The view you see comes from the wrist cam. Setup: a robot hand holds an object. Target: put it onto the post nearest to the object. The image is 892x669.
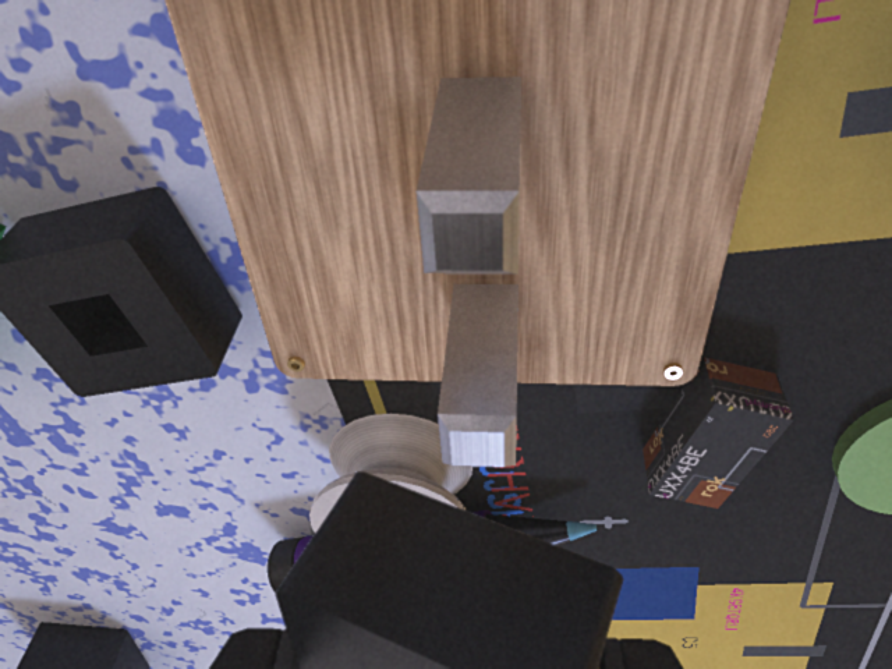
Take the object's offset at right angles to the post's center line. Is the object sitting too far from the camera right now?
No
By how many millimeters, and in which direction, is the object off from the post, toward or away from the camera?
0.6 mm toward the camera
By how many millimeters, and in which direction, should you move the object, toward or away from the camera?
0.6 mm away from the camera
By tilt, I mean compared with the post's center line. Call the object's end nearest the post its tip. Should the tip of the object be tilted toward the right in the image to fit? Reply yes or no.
no
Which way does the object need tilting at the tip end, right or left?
Left
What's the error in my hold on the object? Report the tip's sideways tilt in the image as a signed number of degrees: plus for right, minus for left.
20°
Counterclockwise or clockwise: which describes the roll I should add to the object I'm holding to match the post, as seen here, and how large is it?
Counterclockwise, 4°.
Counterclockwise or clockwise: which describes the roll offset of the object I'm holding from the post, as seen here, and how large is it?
Clockwise, 4°.
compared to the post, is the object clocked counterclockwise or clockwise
clockwise
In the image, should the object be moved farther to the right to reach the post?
No
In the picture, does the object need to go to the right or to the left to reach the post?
It needs to go to the left.
